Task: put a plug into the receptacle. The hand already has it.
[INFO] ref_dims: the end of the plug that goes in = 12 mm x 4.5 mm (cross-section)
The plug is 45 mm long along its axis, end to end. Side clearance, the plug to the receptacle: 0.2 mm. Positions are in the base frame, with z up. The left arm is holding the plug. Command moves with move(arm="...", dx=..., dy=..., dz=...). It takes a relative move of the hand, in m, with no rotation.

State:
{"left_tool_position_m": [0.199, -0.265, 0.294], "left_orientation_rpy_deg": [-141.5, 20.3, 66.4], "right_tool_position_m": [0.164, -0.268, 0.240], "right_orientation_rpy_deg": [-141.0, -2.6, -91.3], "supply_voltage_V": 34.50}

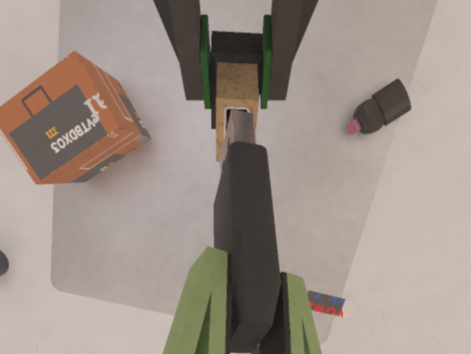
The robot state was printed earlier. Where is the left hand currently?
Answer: [0.199, -0.265, 0.294]
